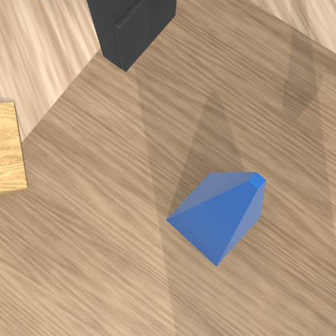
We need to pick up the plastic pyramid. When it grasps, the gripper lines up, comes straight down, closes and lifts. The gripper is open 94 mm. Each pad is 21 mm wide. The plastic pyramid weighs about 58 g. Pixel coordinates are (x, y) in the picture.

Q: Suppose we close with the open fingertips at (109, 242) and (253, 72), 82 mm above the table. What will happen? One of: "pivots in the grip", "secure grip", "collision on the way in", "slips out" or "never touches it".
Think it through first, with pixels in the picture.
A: Way in: clear.
Between the pads: nothing. They close 12 mm to the side of it.
Answer: never touches it
